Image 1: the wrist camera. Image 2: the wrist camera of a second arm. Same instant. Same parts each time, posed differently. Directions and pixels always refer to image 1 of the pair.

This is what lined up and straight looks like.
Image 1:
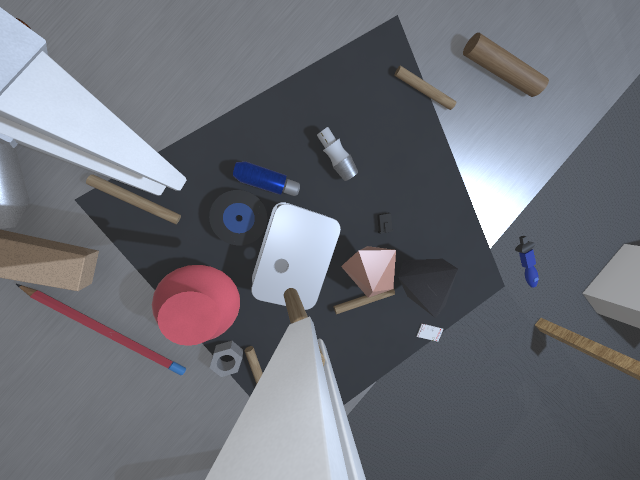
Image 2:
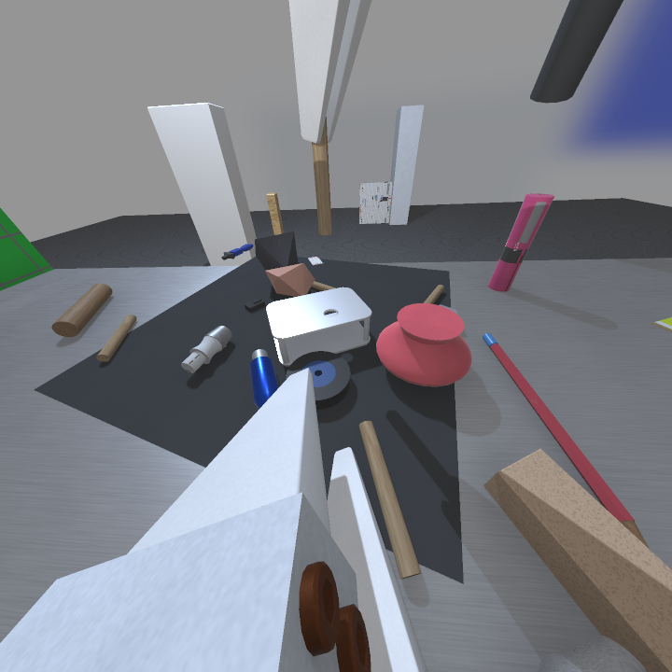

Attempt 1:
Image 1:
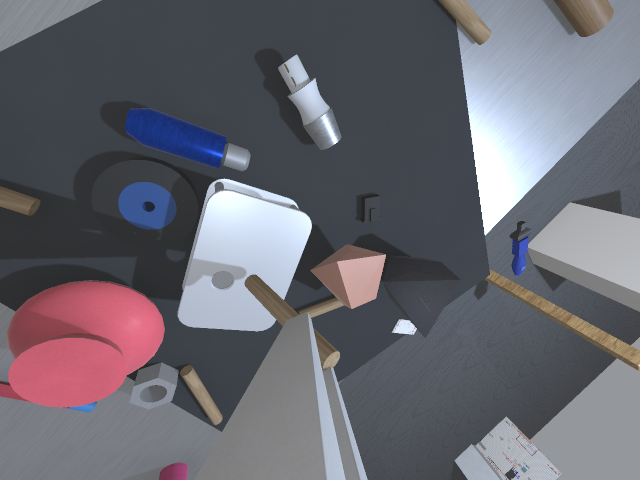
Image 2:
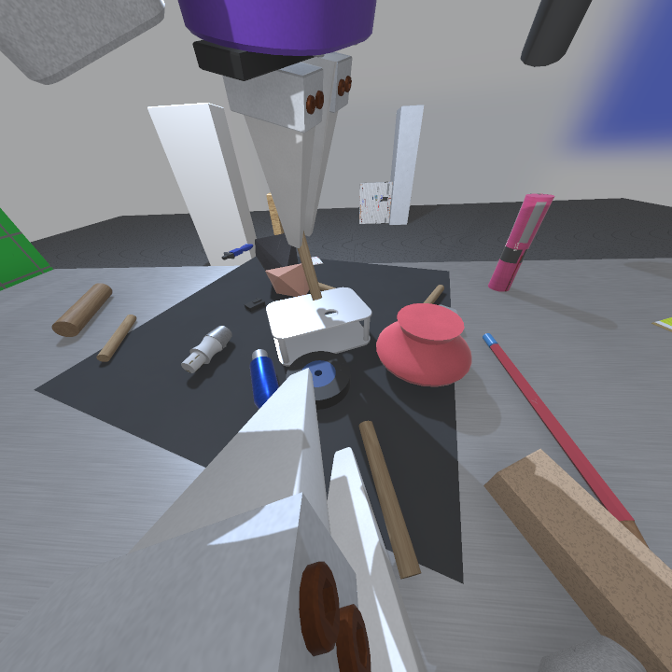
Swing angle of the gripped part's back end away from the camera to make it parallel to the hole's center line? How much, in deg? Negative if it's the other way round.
-2
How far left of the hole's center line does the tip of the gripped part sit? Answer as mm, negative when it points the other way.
-15.3
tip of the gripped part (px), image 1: (252, 281)
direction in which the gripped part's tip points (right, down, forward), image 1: [-0.64, -0.36, 0.68]
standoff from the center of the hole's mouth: 8.4 mm

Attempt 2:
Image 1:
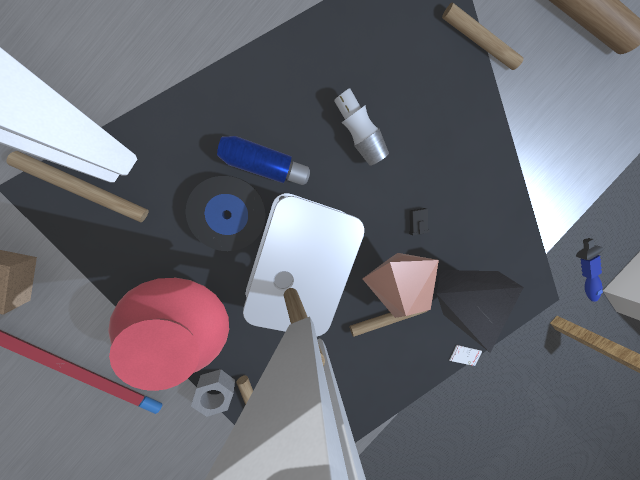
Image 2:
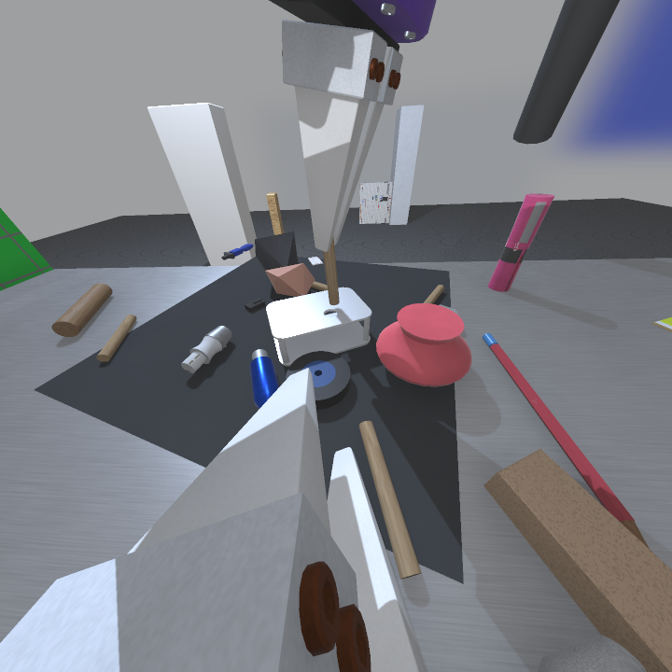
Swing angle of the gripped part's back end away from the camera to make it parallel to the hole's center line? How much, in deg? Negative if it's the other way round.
2
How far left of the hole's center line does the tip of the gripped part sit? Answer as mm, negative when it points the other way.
-2.3
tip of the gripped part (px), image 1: (290, 294)
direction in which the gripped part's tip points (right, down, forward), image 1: [-0.24, -0.19, 0.95]
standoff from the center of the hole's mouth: 5.6 mm

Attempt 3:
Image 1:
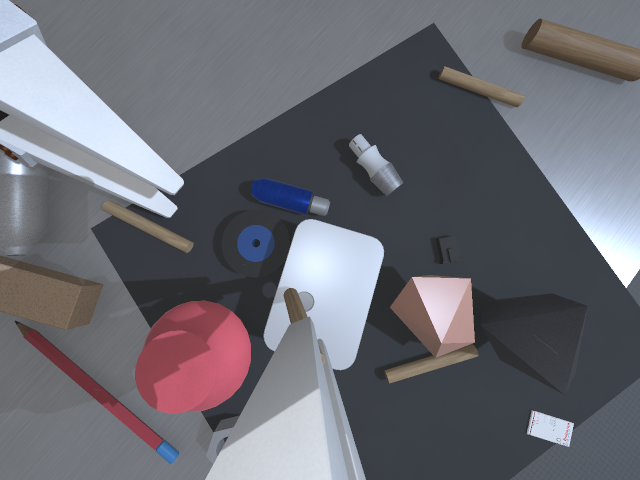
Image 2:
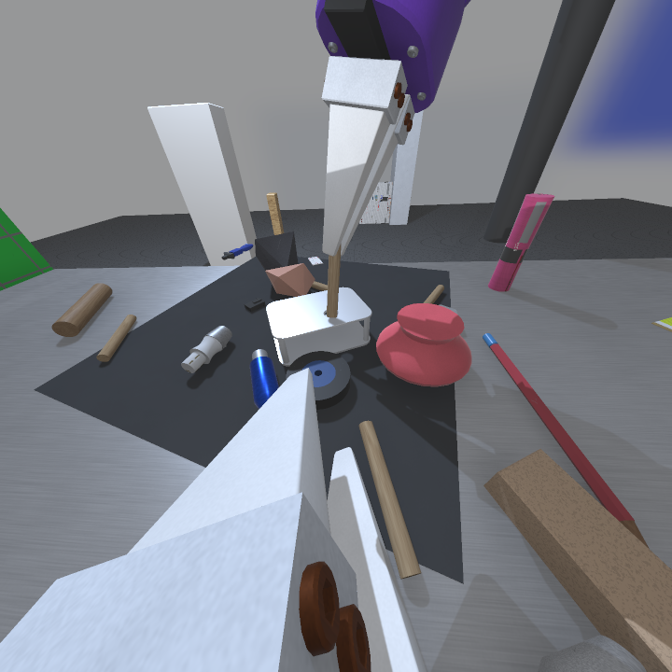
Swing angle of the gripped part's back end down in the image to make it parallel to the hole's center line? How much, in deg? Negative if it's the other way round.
-16
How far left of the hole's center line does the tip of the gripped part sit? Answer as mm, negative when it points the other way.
7.9
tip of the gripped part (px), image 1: (290, 294)
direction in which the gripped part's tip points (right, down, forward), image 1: [-0.24, -0.19, 0.95]
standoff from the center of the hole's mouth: 2.6 mm

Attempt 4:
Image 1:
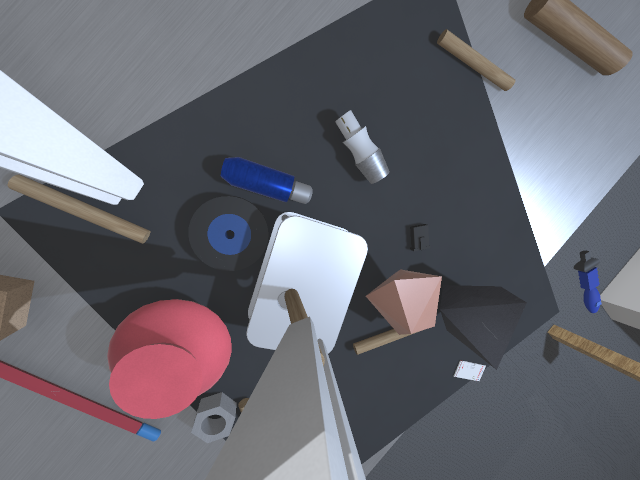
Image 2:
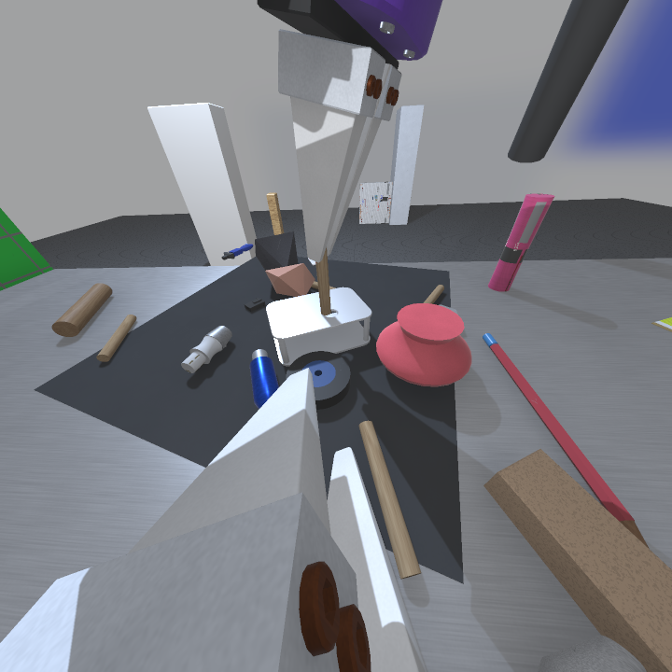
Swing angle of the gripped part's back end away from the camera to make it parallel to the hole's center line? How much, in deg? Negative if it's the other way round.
1
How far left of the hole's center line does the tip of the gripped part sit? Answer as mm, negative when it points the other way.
-3.1
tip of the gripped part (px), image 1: (291, 295)
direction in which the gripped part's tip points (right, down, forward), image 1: [-0.23, -0.18, 0.96]
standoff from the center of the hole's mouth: 0.9 mm

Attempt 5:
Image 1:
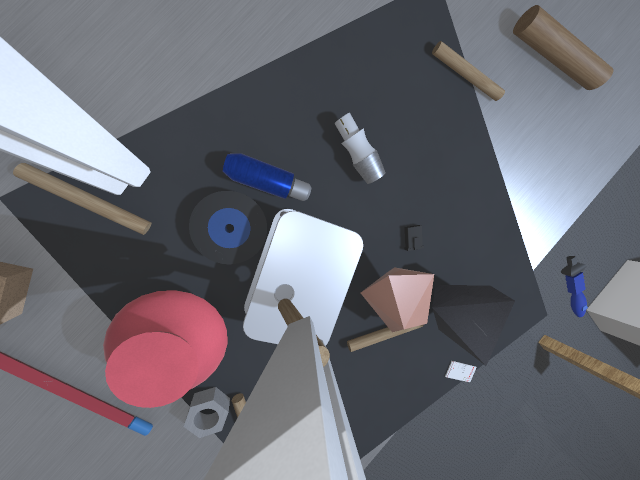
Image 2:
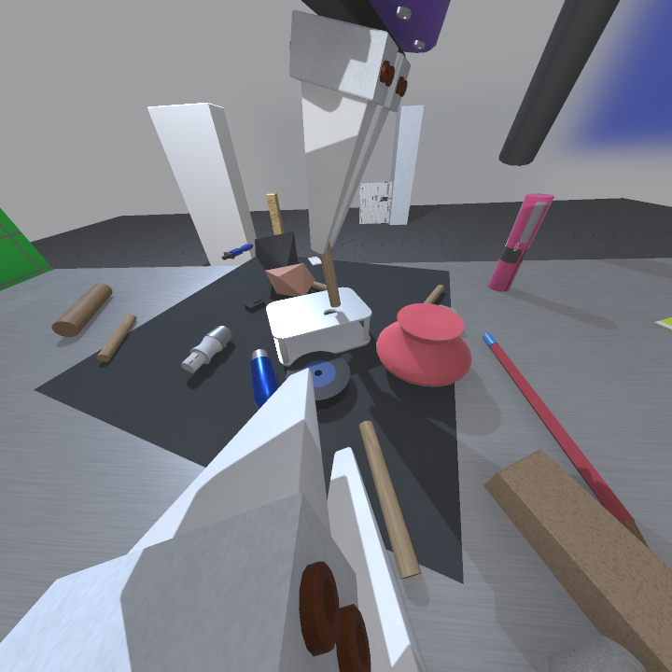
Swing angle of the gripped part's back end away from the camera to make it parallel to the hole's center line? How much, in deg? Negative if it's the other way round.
5
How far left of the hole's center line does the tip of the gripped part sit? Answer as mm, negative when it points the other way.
1.8
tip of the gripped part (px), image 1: (284, 305)
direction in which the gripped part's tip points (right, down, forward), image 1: [-0.32, -0.06, 0.95]
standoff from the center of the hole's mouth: 6.1 mm
